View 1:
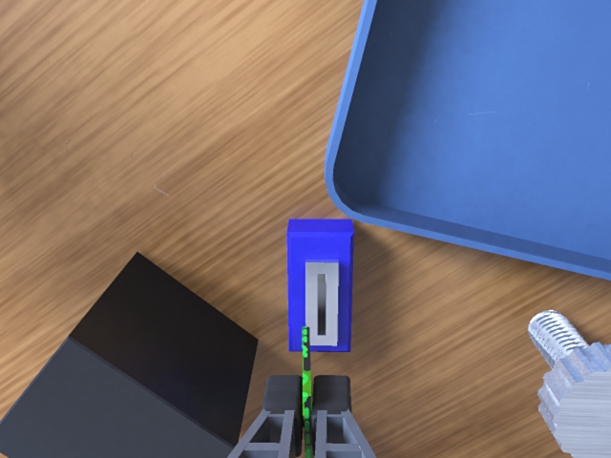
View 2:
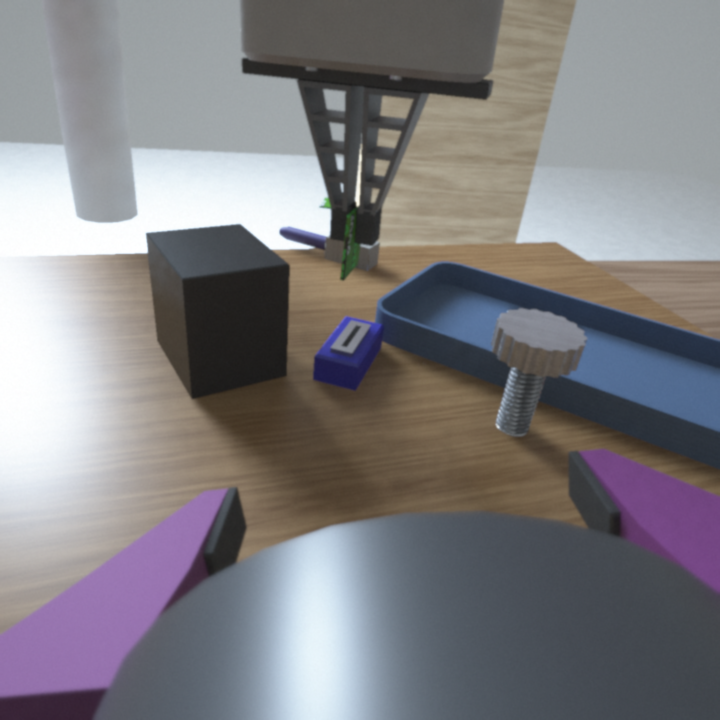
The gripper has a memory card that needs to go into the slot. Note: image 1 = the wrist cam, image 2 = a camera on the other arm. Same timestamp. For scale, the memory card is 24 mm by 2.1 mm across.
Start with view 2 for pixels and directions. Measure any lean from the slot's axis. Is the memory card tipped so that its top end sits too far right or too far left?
right
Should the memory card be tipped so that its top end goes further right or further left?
left
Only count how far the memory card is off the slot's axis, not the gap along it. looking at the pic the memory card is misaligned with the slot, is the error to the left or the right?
to the left
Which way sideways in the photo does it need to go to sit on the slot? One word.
right
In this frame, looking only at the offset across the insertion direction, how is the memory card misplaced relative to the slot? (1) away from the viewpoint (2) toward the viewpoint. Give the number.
1
